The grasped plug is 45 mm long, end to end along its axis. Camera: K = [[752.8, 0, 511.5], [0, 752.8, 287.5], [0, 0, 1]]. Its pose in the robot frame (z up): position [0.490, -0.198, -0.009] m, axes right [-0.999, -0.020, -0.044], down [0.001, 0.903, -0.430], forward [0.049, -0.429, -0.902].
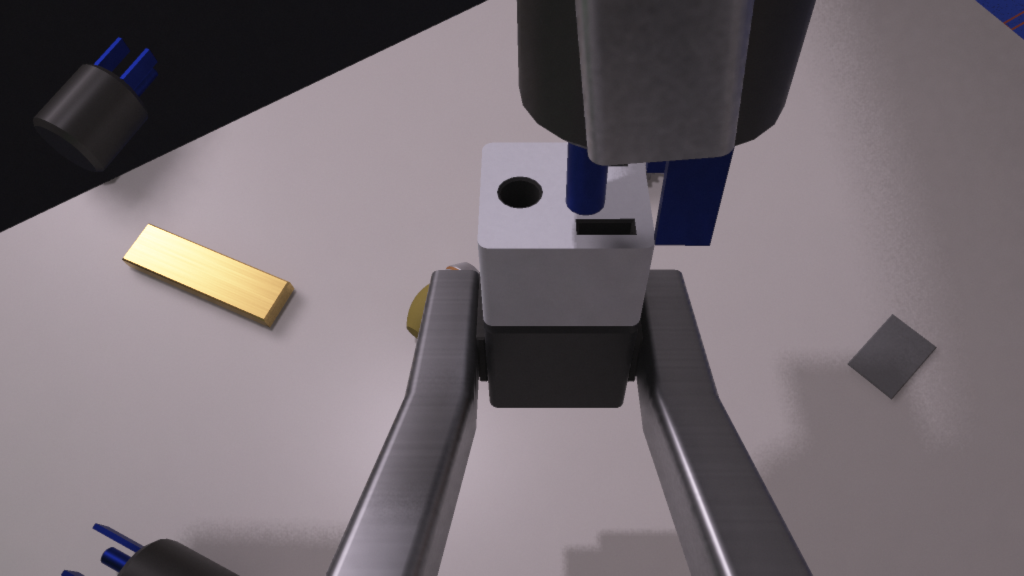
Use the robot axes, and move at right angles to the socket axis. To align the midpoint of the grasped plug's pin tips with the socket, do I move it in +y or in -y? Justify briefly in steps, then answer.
Move right ≈ -8.9 mm, along [-0.99, 0.11, 0.00]
Move away from the camera ≈ 6.1 mm, along [-0.11, -0.97, -0.23]
y: -8.9 × 0.11 + 6.1 × -0.97 = -6.9 mm
=> -y
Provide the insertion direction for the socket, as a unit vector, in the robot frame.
[0.02, 0.23, -0.97]
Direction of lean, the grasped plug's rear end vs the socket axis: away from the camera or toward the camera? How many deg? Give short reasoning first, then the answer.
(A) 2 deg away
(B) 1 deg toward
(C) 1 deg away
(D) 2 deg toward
If it were straight, the grasped plug would be seen about 45° from end-on
It's seen about 47° from end-on
Its rear end leans 47 - 45 = 2° away from the camera, so its leading end points toward the camera
=> A
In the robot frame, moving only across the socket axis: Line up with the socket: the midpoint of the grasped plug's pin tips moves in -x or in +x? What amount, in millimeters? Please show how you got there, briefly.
Move right ≈ -8.9 mm, along [-0.99, 0.11, 0.00]
Move away from the camera ≈ 6.1 mm, along [-0.11, -0.97, -0.23]
x: -8.9 × -0.99 + 6.1 × -0.11 = 8.1 mm
=> +x, 8.1 mm
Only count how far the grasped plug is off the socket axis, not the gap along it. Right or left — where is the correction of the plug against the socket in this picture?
Left
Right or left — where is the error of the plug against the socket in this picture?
Right
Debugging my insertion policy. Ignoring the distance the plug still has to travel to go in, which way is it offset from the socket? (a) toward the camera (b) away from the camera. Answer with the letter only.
a
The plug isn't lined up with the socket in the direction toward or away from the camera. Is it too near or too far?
Too near
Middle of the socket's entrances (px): (564, 192)
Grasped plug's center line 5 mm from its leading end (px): (637, 174)
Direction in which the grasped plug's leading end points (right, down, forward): [0.03, 0.65, 0.76]
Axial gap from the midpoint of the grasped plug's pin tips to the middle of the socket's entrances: 4.7 mm
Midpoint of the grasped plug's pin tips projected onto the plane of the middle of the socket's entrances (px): (629, 231)
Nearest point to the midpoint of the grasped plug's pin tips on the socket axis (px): (565, 165)
